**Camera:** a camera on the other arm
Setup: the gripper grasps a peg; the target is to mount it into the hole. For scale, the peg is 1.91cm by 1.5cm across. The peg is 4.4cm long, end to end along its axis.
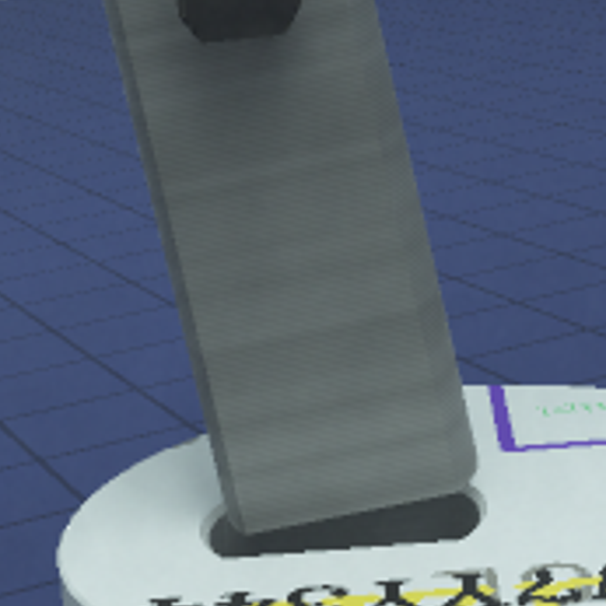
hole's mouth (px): x=343, y=516
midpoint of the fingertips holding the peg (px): x=240, y=22
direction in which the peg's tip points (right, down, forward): [0.23, 0.97, 0.11]
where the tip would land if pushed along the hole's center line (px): x=354, y=502
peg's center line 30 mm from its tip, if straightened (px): x=312, y=86
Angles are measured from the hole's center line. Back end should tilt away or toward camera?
away
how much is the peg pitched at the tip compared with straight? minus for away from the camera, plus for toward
-2°
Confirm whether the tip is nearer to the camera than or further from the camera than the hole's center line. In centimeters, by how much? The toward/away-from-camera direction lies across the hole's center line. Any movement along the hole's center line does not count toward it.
further, 0.3 cm
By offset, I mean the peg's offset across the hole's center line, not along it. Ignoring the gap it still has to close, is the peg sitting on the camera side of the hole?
No
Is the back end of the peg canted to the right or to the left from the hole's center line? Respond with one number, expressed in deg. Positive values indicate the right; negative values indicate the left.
-7
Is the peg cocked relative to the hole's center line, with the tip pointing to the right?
yes
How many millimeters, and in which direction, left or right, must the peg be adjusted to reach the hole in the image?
1 mm, left
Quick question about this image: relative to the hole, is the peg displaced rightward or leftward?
It's displaced rightward.
